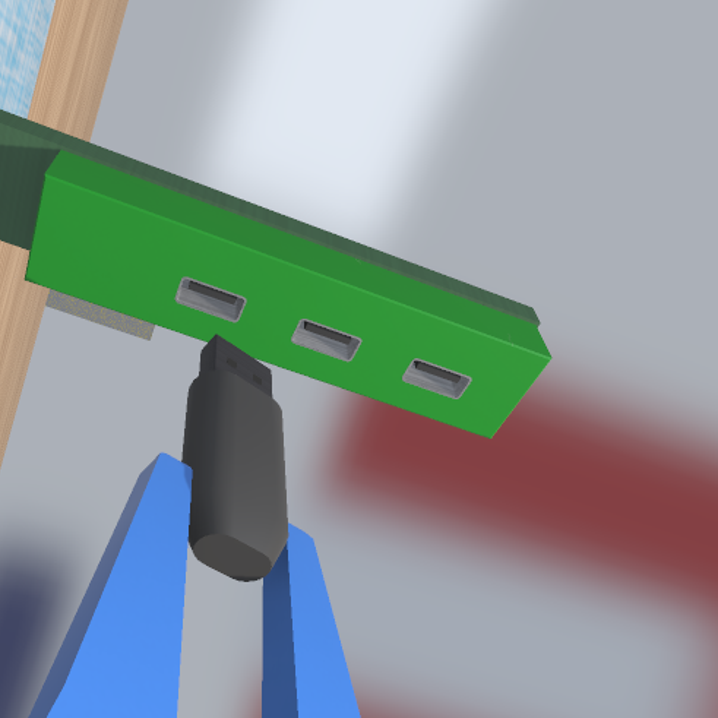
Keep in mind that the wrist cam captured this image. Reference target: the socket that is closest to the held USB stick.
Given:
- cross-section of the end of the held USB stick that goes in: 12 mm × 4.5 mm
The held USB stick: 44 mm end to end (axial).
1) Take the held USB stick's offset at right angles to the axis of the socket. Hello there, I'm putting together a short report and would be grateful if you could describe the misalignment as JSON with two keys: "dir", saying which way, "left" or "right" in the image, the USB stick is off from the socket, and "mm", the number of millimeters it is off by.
{"dir": "right", "mm": 6}

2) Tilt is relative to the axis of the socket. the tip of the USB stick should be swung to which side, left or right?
right

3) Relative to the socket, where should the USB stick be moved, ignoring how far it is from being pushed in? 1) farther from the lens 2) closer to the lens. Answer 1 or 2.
1

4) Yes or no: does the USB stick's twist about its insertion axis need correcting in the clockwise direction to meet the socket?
No

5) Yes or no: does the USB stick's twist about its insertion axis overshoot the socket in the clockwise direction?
Yes

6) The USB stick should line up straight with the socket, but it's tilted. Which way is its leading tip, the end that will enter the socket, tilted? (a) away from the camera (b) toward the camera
b

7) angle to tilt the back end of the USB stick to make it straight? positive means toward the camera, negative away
+3°
